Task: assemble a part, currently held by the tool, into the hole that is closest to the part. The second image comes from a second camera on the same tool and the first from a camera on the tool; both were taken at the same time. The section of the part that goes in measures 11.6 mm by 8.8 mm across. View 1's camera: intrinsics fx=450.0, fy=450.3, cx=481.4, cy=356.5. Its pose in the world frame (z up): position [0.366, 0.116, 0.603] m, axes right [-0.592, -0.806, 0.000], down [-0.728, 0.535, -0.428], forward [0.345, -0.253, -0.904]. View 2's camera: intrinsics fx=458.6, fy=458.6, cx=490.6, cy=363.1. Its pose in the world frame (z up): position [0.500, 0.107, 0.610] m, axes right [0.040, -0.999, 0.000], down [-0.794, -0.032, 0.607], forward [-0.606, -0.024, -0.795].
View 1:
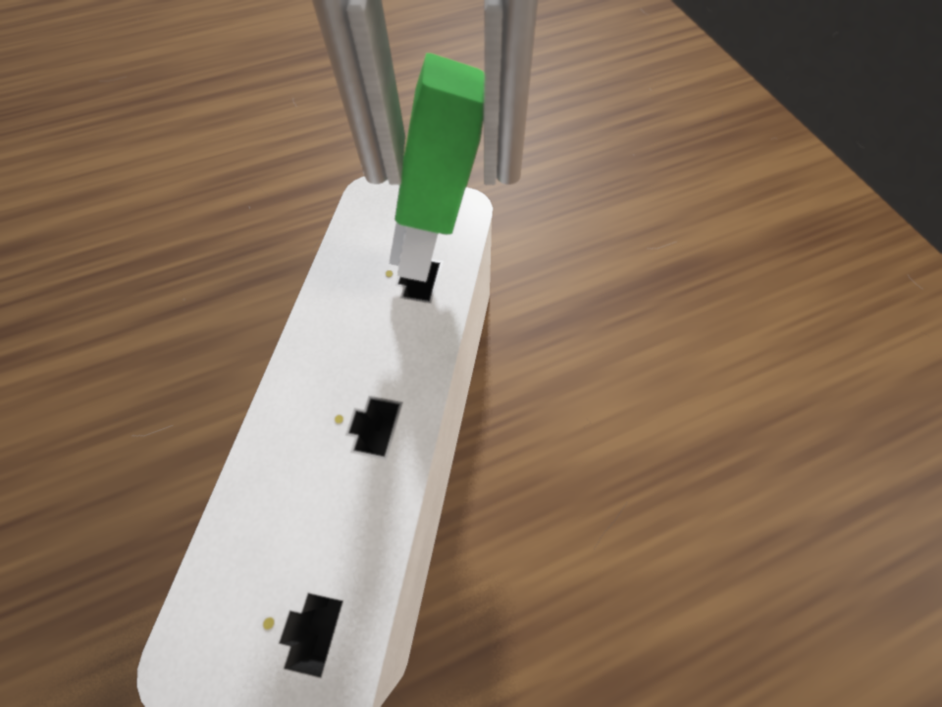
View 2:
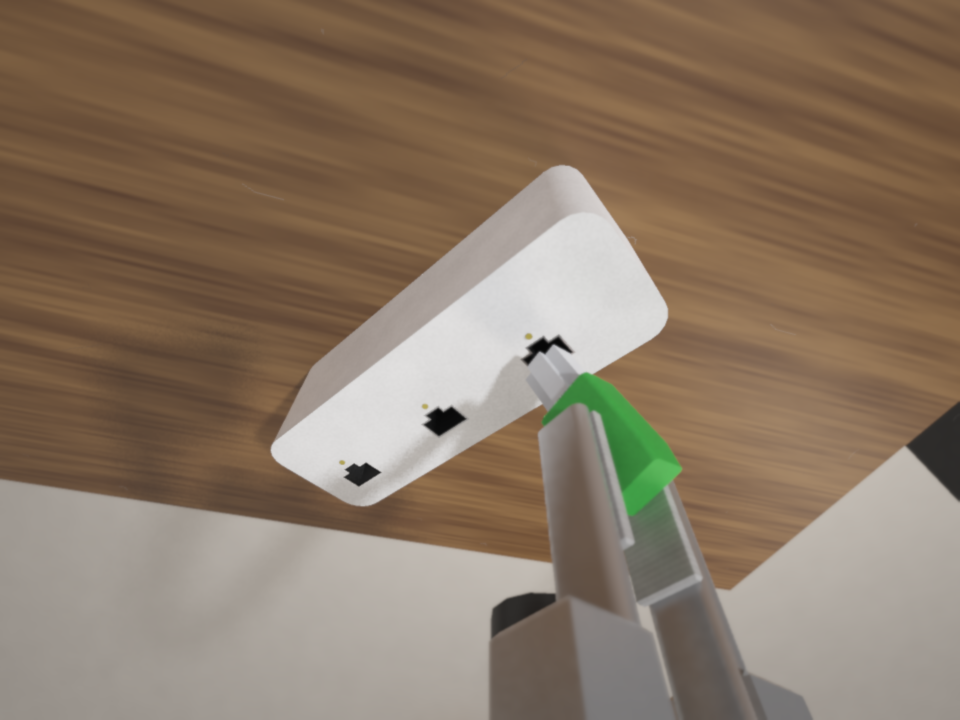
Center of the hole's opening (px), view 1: (422, 279)
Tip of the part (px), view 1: (412, 262)
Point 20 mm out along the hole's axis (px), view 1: (410, 223)
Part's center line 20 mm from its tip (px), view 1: (429, 187)
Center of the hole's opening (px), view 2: (547, 355)
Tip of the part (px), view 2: (547, 366)
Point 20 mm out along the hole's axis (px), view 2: (556, 406)
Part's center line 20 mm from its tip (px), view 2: (587, 416)
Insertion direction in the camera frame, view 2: [0.00, -0.61, 0.80]
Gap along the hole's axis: 6.2 mm
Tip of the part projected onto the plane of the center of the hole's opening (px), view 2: (544, 352)
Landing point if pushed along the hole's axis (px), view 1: (416, 278)

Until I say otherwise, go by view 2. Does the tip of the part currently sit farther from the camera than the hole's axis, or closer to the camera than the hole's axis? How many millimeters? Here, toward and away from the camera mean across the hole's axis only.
1.4 mm closer

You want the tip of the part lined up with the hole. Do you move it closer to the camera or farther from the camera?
Farther

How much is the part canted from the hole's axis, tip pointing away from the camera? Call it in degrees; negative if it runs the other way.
-5

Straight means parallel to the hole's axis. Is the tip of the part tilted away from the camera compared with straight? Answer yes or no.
no

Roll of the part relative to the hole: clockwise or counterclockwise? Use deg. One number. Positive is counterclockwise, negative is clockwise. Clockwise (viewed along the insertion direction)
11

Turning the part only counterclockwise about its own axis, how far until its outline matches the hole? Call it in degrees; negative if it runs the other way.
-11

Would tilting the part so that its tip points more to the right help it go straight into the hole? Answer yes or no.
yes
